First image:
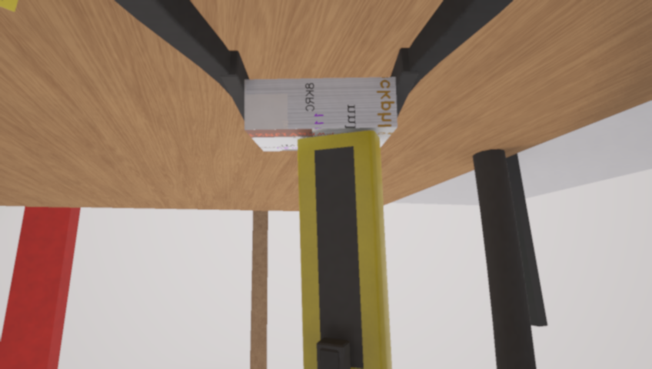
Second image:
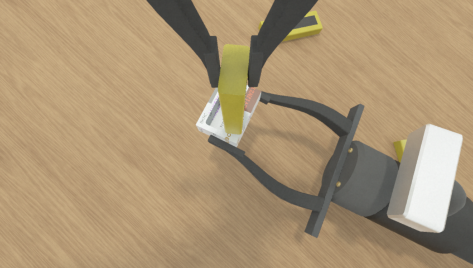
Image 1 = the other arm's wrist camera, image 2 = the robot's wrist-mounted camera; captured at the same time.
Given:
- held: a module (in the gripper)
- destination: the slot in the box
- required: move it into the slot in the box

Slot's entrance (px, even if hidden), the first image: (338, 143)
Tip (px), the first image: (338, 139)
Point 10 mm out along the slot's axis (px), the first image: (338, 166)
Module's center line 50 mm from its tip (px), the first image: (344, 274)
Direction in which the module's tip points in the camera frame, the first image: [-0.04, -0.99, 0.11]
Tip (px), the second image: (235, 117)
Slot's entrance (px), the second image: (220, 112)
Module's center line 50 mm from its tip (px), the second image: (234, 94)
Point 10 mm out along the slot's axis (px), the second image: (219, 107)
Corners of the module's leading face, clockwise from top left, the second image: (228, 100), (245, 102), (241, 134), (224, 133)
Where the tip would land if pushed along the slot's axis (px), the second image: (235, 118)
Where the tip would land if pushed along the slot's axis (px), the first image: (338, 135)

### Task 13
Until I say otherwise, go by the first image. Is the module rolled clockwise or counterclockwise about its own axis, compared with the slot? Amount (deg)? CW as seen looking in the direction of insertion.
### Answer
Counterclockwise, 19°

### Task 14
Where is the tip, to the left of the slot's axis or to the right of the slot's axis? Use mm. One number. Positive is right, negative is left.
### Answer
0

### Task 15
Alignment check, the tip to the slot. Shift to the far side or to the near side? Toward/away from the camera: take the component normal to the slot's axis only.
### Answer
Far side

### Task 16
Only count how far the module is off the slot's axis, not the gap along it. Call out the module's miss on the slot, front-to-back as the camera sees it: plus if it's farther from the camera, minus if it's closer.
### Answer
-14 mm

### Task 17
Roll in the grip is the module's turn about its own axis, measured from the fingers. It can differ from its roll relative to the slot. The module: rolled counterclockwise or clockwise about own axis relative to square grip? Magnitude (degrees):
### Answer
Clockwise, 7°

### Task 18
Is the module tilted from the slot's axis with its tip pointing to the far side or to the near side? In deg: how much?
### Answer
Far side, 1°
